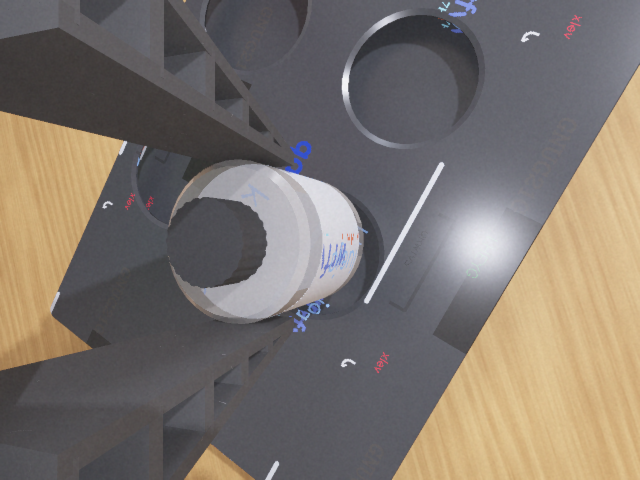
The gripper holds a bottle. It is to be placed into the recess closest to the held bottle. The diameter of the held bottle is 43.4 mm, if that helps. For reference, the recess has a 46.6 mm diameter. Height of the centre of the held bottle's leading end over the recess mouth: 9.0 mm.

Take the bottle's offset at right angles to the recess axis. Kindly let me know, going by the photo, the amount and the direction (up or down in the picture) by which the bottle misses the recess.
Up, 4.8 mm
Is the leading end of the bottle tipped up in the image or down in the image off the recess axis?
up
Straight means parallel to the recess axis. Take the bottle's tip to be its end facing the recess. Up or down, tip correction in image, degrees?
Down 2°
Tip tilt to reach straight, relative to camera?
2° away from the camera.
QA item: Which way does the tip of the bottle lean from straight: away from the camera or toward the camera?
The tip leans 2° toward the camera.
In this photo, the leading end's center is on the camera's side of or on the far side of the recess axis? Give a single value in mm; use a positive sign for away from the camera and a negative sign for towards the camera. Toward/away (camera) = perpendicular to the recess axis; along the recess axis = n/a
1.3
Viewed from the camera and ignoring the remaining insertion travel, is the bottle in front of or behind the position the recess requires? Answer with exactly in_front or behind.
behind
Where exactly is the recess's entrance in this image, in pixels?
(318, 253)
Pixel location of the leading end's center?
(307, 240)
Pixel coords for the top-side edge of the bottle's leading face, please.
(308, 185)
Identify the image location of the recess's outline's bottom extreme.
(316, 314)
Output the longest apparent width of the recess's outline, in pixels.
122 px
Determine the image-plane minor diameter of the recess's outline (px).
115 px
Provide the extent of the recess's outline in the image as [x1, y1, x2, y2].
[263, 192, 378, 314]
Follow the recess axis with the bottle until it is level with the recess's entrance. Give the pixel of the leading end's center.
(315, 240)
